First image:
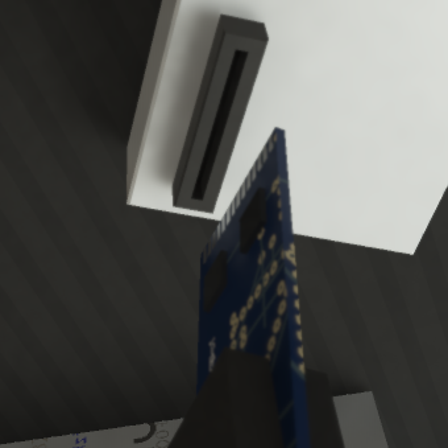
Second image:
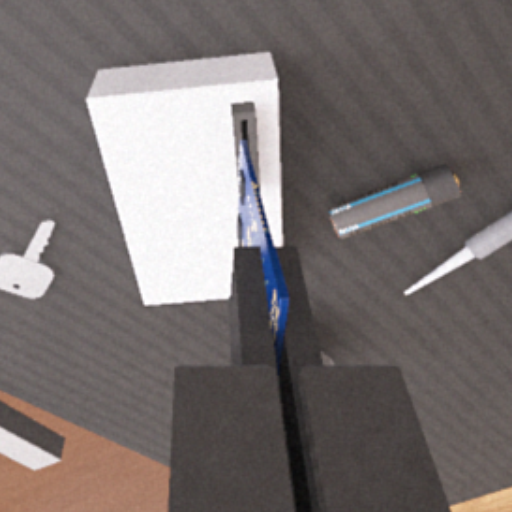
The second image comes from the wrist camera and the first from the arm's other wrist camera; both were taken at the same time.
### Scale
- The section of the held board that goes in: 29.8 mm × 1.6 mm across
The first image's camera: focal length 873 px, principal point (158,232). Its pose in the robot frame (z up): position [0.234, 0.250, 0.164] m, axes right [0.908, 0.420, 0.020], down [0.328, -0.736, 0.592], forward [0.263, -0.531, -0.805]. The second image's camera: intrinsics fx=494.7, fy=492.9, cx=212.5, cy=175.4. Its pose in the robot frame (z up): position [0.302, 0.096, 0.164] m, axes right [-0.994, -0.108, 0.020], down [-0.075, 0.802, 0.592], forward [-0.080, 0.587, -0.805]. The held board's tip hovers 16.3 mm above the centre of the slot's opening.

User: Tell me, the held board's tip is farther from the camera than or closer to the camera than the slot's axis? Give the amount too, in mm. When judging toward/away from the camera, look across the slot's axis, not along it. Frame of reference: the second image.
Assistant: closer, 2.6 mm
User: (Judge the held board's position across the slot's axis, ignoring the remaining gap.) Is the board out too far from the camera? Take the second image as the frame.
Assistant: No
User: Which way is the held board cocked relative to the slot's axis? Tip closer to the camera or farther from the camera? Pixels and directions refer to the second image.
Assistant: farther
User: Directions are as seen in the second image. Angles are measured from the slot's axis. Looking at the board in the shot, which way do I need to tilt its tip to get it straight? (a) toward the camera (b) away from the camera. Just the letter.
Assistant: a
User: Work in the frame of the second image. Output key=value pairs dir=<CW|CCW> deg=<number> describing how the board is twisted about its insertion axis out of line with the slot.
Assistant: dir=CW deg=7.7
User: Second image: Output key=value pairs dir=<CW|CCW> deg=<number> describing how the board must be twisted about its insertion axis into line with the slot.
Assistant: dir=CCW deg=7.7
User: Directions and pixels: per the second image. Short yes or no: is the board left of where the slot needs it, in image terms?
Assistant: Yes
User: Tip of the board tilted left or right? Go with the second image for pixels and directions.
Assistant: Left
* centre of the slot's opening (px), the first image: (218,129)
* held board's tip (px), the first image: (239,195)
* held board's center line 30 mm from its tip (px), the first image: (242,338)
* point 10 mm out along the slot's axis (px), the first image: (222,159)
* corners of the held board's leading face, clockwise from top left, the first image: (275,125), (284,129), (209,256), (200,254)
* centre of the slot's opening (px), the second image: (247,159)
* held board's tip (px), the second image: (240,184)
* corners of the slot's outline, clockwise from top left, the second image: (240,120), (247,119), (252,195), (246,195)
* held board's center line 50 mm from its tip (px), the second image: (264,299)
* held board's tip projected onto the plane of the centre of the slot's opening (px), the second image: (237,154)
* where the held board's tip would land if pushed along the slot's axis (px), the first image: (231,144)
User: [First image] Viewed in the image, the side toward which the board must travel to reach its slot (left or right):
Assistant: Left
